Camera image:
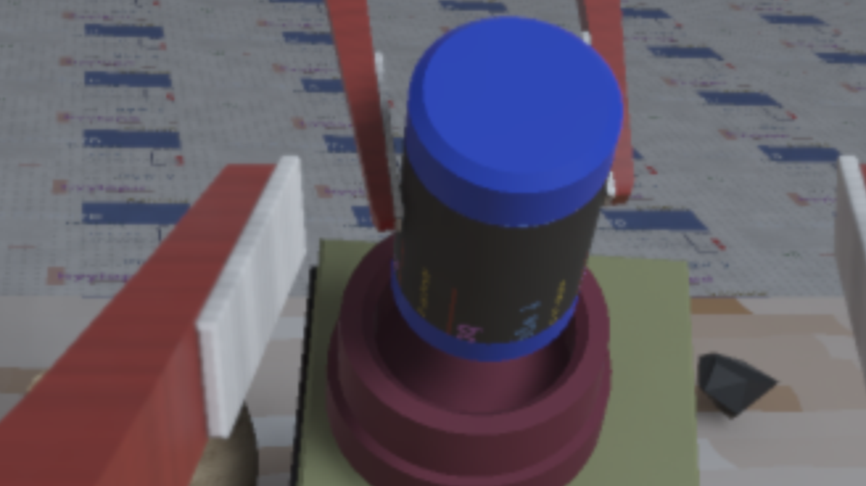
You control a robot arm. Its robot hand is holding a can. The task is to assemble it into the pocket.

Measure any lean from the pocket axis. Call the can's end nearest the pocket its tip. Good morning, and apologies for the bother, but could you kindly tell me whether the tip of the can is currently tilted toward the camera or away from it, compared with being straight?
Away

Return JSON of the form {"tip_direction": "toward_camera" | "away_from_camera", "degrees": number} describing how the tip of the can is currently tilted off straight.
{"tip_direction": "away_from_camera", "degrees": 6.0}

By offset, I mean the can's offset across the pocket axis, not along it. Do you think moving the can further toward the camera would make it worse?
Yes

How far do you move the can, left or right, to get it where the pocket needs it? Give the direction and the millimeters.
0.7 mm left

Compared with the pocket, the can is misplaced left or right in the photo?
Right

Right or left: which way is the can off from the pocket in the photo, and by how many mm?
Right, 0.7 mm
